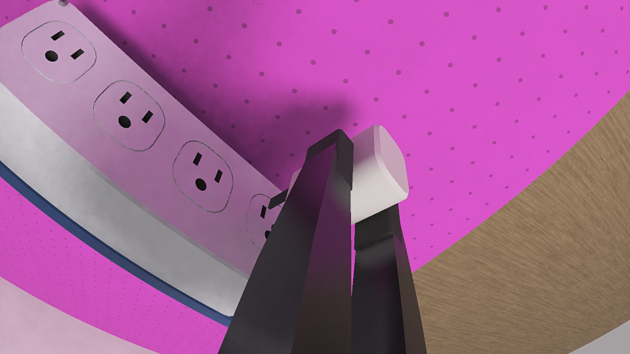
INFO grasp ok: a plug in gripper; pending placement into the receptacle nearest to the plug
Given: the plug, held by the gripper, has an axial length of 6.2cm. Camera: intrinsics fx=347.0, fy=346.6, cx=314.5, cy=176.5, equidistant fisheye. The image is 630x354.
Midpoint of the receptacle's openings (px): [270, 226]
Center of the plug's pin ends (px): [276, 220]
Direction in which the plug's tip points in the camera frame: [-0.77, 0.44, 0.46]
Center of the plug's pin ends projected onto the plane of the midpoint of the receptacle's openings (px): [263, 227]
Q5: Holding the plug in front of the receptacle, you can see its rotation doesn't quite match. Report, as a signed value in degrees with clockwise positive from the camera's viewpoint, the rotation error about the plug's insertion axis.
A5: +5 degrees
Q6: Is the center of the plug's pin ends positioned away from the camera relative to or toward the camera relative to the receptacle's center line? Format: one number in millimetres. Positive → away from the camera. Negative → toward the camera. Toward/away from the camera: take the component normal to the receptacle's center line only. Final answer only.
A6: -5.7
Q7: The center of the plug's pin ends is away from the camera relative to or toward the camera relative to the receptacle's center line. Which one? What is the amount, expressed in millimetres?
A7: 5.7 mm toward
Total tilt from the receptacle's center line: 0°
